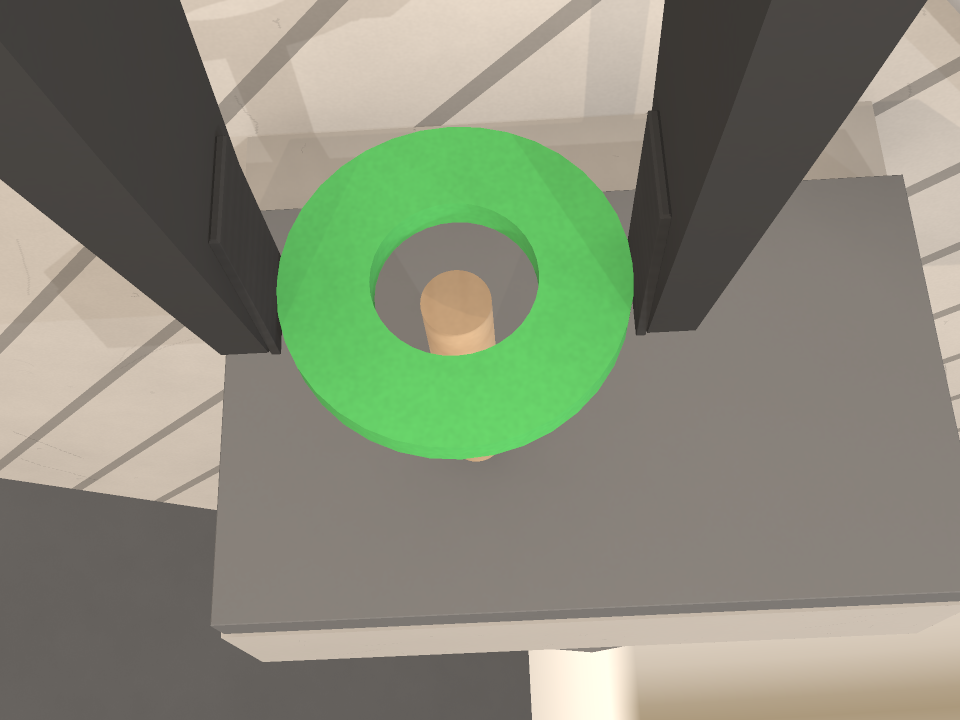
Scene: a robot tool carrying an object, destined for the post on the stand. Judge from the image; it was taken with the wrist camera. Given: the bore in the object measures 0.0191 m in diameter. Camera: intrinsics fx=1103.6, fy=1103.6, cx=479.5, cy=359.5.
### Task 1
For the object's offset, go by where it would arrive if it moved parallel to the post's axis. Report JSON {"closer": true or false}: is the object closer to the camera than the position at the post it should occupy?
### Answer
{"closer": true}
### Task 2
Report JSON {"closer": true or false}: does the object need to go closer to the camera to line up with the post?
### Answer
{"closer": false}
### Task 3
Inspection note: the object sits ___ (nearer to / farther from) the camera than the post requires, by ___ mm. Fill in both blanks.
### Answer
Nearer to, 3 mm
